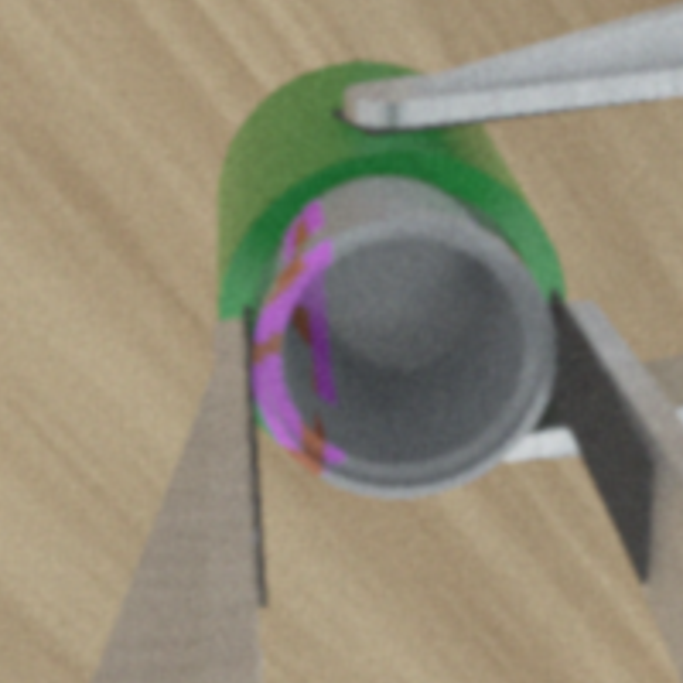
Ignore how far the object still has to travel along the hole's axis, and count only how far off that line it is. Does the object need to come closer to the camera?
No.
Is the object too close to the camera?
Yes.
